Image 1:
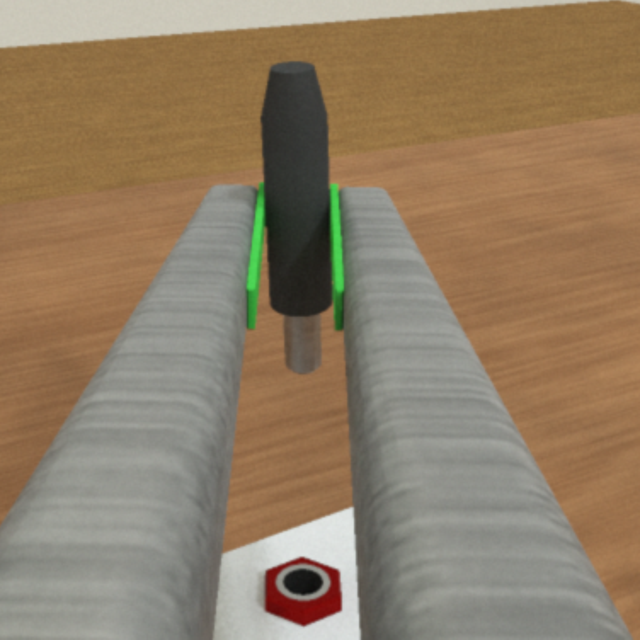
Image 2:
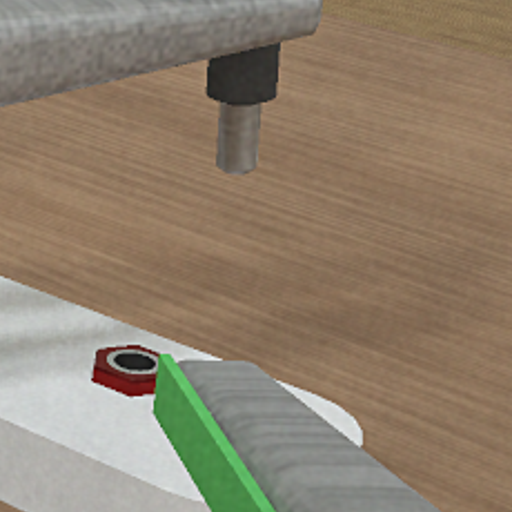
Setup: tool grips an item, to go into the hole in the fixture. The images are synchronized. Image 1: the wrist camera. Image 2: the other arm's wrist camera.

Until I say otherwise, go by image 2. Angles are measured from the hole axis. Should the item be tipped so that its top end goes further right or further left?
right
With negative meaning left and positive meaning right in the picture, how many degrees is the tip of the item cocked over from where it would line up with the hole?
4°
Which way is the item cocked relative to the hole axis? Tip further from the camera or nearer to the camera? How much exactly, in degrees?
0 degrees
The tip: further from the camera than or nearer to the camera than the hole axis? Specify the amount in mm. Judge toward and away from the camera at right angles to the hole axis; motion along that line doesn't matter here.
Further, 6.0 mm
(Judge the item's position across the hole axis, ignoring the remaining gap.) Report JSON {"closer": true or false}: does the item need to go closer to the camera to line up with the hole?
{"closer": true}
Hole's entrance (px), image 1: [303, 582]
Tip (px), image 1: [303, 367]
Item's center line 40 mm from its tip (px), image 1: [294, 112]
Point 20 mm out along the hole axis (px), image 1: [304, 461]
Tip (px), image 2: [236, 170]
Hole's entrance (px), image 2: [134, 362]
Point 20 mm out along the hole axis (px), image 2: [151, 234]
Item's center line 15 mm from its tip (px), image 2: [243, 65]
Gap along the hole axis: 28.6 mm
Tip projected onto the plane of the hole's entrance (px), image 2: [208, 354]
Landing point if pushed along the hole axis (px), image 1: [301, 532]
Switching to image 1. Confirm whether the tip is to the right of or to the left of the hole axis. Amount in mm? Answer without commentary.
Left, 0.3 mm
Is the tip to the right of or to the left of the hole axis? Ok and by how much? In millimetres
Left, 0.3 mm
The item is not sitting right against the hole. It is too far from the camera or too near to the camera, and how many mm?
Too far from the camera, by 11.7 mm.
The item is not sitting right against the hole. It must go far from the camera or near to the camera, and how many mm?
Near to the camera, by 11.7 mm.
